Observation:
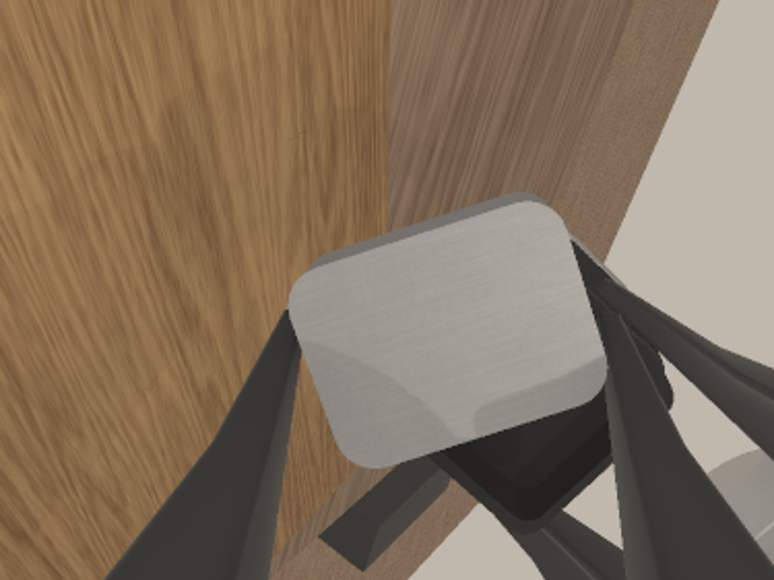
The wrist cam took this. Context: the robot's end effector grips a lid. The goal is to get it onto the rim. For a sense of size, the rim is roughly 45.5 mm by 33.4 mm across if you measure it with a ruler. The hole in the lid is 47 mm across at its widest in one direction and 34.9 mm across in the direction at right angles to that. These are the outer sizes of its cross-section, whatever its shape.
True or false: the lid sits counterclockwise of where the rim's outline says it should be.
False.

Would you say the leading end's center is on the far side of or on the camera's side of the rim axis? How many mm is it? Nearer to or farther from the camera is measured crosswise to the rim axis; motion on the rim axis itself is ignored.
Camera's side, 22.1 mm

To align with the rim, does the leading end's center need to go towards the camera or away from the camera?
Away

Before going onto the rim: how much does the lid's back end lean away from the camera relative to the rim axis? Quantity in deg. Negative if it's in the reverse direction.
-4

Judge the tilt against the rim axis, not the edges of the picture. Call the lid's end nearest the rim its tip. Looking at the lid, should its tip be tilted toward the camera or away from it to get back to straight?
toward

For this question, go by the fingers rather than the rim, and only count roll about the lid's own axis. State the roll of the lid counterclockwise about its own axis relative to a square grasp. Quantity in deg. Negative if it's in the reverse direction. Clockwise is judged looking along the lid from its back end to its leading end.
+19

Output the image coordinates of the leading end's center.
(450, 314)

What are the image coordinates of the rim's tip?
(545, 418)

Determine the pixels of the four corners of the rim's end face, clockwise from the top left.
(408, 439), (566, 285), (684, 397), (525, 543)

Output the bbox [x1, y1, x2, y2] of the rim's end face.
[408, 285, 684, 543]

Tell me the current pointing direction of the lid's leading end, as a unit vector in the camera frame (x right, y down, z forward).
[-0.03, -0.17, 0.98]

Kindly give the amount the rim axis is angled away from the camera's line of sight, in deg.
23°

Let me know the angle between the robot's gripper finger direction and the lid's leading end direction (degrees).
31°

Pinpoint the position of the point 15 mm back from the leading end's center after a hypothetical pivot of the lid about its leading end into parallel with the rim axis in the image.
(444, 338)

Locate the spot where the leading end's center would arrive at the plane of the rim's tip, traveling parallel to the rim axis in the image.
(451, 310)

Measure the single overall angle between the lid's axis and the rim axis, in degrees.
5°
